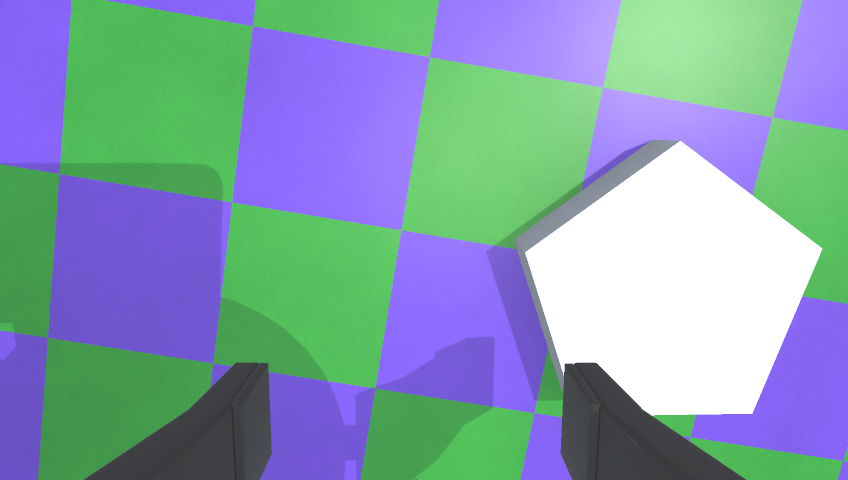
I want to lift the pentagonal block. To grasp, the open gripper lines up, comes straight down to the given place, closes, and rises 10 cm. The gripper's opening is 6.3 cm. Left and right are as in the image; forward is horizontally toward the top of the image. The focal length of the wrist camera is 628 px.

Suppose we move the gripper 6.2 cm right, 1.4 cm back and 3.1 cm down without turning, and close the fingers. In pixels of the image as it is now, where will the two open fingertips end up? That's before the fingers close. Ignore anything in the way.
(528, 405) and (761, 406)

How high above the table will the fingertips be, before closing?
1.0 cm

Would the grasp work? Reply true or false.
true

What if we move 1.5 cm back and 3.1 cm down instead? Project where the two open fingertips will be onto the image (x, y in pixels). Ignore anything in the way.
(299, 411) and (534, 411)

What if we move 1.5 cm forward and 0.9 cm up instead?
(256, 359) and (575, 359)

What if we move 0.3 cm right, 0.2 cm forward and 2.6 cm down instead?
(306, 358) and (551, 358)

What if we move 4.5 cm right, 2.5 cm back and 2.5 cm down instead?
(467, 454) and (706, 454)

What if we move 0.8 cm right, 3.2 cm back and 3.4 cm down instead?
(333, 463) and (560, 463)
